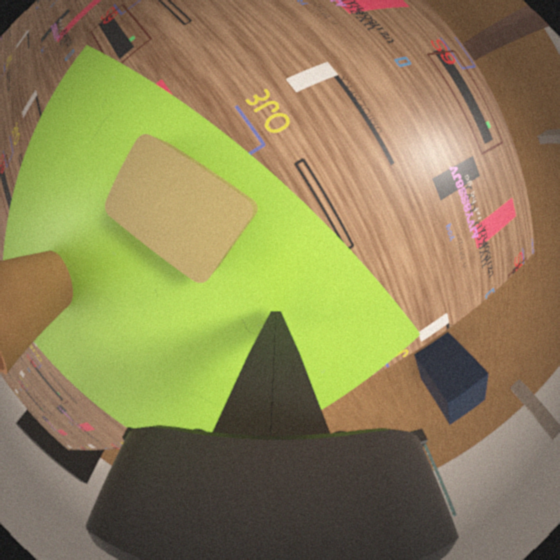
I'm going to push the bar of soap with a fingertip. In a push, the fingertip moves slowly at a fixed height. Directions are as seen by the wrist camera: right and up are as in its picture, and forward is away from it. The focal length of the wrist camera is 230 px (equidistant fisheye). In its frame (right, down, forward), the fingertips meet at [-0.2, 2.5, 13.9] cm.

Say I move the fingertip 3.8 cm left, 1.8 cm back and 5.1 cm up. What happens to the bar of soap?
It slides along with almost no turn.
